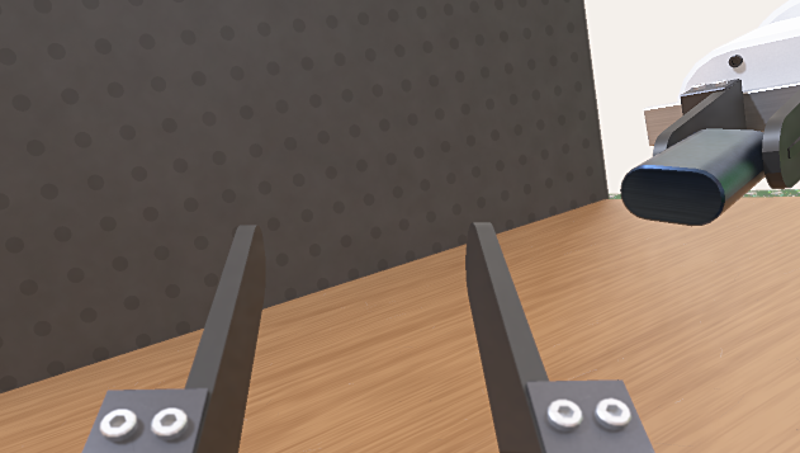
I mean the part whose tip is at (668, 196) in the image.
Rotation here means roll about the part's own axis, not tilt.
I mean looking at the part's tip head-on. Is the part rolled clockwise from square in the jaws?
yes
